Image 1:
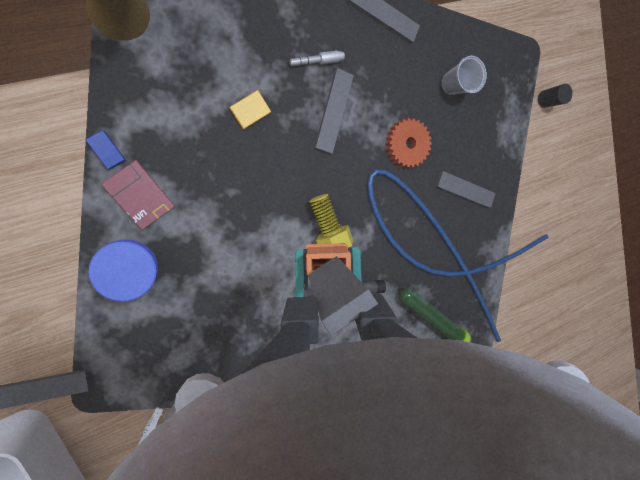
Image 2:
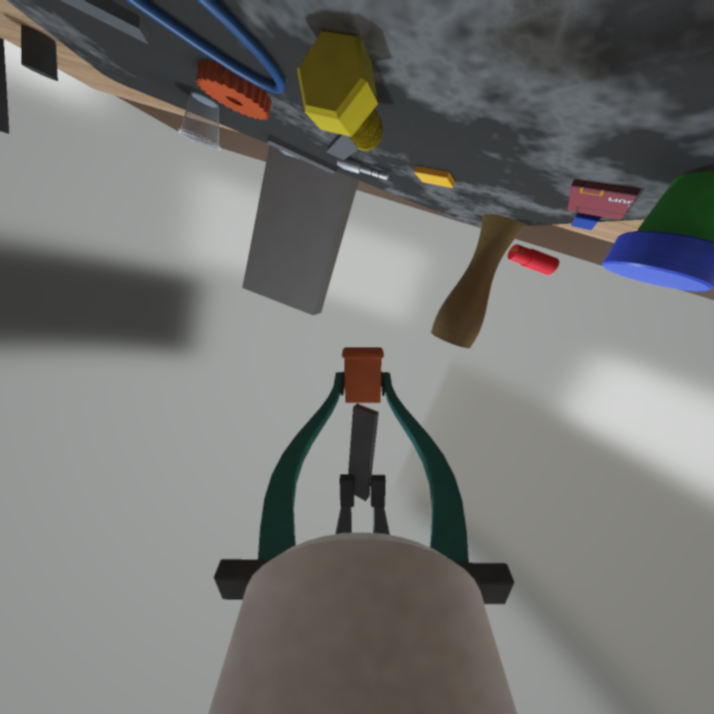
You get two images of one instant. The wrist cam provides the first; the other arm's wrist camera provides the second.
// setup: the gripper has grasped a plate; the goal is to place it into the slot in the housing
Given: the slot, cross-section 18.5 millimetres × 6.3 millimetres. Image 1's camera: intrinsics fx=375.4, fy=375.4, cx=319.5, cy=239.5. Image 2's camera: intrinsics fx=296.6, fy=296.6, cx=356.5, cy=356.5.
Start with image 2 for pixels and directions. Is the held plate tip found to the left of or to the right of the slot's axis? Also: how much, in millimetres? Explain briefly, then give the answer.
Tip at (365, 408), slot at (362, 399)
Gap along the axis ≈ 6.9 mm
Pushed straight in, it lands at (365, 400)
Its miss has a component of 3.2 px right
Scale that way ≈ 1.45 px/mm
Offset = 3.2 / 1.45 = 2.2 mm
Answer: right, 2.2 mm
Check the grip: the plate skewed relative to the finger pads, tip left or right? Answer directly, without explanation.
right
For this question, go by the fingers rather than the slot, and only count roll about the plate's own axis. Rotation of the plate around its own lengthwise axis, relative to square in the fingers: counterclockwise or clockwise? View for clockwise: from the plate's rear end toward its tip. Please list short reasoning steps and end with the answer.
Across its tip, its midline runs from (355, 404) to (377, 413)
Square in the fingers, that would run from (353, 408) to (378, 409)
So it's rolled about 31° counterclockwise
Answer: counterclockwise
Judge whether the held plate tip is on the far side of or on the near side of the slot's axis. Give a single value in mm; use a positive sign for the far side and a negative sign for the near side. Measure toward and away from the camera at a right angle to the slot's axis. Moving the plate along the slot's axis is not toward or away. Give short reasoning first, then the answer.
Tip at (365, 408), slot at (362, 399)
Gap along the axis ≈ 6.9 mm
Pushed straight in, it lands at (365, 400)
Its miss has a component of 1.2 px to the near side
Scale that way ≈ 0.73 px/mm
Offset = 1.2 / 0.73 = 1.6 mm
Answer: -1.6
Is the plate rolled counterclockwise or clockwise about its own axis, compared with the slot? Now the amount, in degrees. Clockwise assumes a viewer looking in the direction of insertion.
counterclockwise, 31°
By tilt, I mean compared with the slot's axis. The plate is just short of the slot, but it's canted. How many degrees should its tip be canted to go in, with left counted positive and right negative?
+4°
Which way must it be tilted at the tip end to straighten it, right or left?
left
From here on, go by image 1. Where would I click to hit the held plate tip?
(325, 269)
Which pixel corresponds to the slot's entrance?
(328, 264)
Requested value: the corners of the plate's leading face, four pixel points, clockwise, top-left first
(307, 274), (336, 255), (342, 264), (313, 283)
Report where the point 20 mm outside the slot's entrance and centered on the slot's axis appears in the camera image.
(330, 270)
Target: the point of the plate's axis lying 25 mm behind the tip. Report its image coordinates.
(330, 279)
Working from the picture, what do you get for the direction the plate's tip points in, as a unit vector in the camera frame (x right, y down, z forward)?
[-0.08, -0.09, 0.99]
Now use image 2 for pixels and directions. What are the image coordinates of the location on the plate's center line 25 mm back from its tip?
(363, 438)
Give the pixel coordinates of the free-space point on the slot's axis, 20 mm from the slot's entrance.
(362, 423)
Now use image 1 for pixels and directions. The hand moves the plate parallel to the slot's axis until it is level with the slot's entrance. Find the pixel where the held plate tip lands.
(324, 267)
